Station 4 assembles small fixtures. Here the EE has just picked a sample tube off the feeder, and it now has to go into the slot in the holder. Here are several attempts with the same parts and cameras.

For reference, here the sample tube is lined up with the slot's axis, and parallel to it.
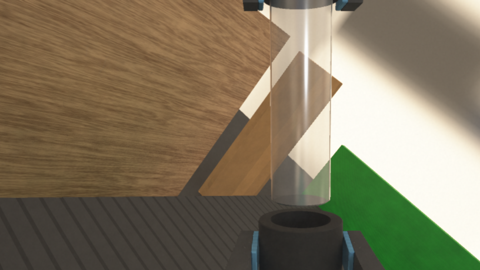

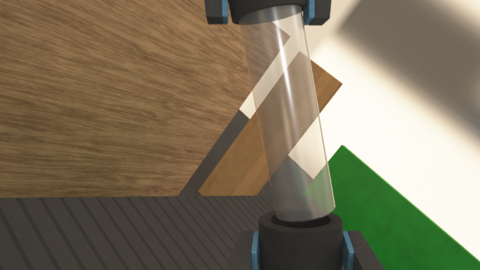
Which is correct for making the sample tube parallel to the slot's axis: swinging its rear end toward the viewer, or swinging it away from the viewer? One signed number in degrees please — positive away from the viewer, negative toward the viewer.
+2
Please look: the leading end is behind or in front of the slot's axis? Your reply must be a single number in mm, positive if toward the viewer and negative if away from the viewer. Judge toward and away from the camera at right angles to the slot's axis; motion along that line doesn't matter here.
+2.0
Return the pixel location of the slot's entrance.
(300, 218)
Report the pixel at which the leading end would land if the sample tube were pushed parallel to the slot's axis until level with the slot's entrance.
(306, 220)

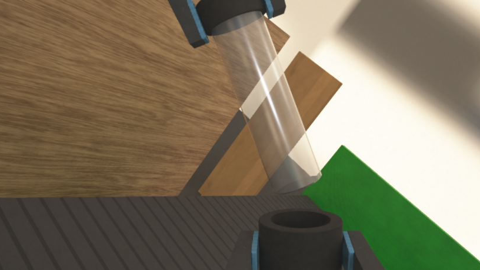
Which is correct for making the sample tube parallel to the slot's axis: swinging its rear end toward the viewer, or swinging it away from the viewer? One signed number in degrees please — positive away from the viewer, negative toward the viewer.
+2
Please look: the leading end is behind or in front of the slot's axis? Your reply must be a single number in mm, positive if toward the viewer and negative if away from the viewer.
-27.1
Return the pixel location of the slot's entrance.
(300, 218)
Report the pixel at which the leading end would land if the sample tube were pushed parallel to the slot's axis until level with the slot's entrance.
(298, 204)

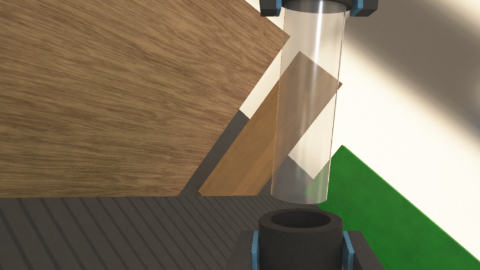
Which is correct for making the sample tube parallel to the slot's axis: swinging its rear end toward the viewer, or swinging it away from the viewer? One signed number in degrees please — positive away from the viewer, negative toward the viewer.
+2
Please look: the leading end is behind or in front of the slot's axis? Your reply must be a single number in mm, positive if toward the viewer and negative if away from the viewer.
-9.3
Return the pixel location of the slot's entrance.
(300, 218)
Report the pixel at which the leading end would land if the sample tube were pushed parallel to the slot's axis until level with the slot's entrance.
(298, 213)

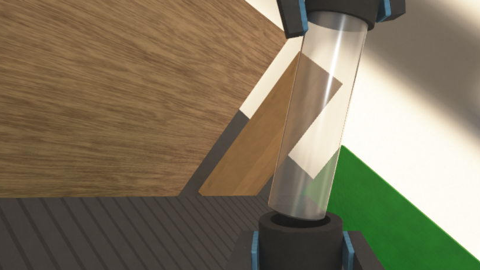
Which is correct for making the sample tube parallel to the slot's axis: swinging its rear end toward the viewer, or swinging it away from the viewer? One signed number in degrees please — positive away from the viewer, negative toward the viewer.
-2
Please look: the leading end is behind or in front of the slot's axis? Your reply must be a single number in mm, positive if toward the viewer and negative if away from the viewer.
-1.9
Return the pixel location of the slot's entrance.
(300, 218)
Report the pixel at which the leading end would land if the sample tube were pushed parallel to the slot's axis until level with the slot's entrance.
(295, 217)
